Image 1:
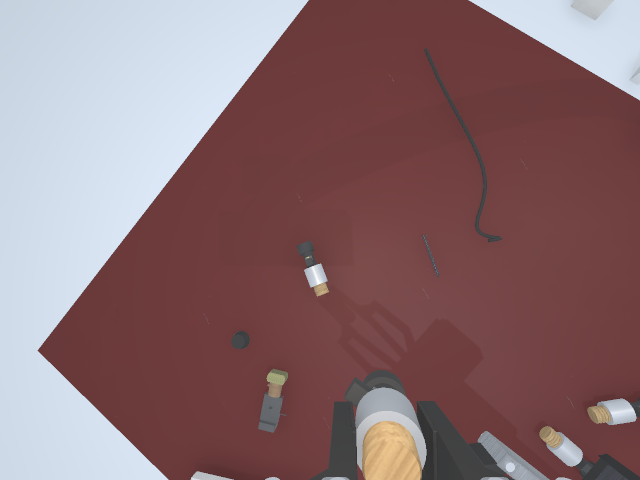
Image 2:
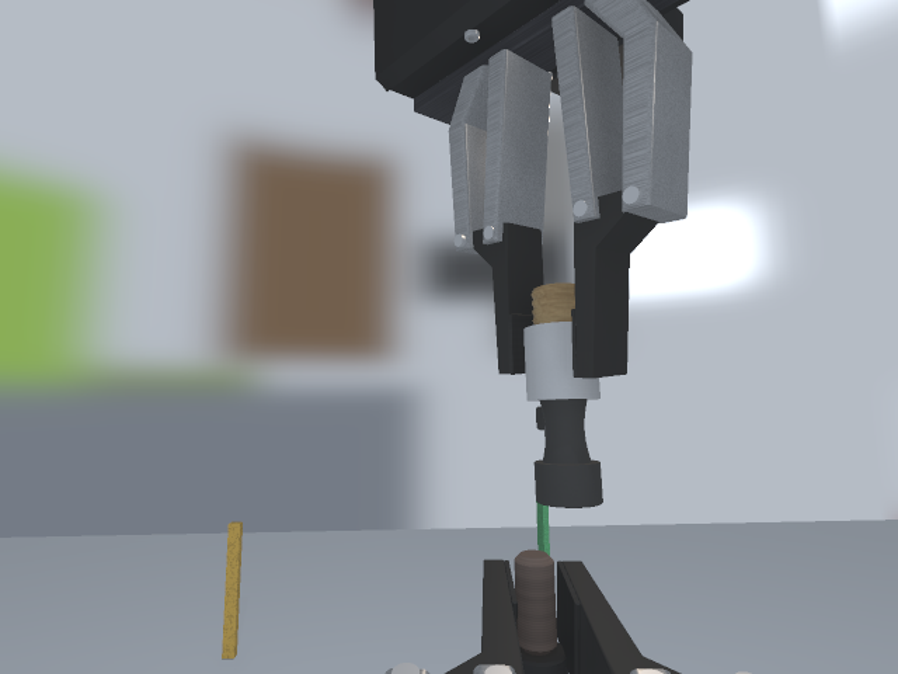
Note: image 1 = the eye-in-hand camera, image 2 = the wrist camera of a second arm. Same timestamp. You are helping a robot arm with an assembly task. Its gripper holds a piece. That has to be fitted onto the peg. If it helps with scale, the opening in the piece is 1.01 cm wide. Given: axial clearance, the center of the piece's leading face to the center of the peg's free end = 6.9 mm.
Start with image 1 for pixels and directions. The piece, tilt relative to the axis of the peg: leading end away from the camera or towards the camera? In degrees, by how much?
0°
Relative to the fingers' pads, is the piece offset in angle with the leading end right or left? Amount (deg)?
Right, 6°
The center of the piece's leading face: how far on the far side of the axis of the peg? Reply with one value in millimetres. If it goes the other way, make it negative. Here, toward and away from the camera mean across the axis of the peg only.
-32.0
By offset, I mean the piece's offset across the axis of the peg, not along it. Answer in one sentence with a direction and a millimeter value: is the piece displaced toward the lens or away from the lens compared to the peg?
It is displaced 32.0 mm toward the lens.
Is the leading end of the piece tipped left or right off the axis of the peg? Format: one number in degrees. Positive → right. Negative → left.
+1
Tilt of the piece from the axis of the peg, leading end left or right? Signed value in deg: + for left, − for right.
-1
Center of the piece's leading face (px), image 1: x=382, y=391
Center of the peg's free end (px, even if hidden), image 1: x=406, y=453
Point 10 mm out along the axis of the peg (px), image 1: x=409, y=464
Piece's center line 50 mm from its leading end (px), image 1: x=388, y=441
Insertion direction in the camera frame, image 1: [0.12, 0.10, 0.99]
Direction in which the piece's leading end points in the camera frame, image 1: [0.14, 0.11, 0.98]
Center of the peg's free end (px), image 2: x=533, y=553
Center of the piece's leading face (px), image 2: x=569, y=501
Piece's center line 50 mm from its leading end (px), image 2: x=559, y=341
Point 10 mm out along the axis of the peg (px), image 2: x=532, y=511
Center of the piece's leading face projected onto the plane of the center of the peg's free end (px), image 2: x=570, y=525
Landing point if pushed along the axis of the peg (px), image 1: x=381, y=386
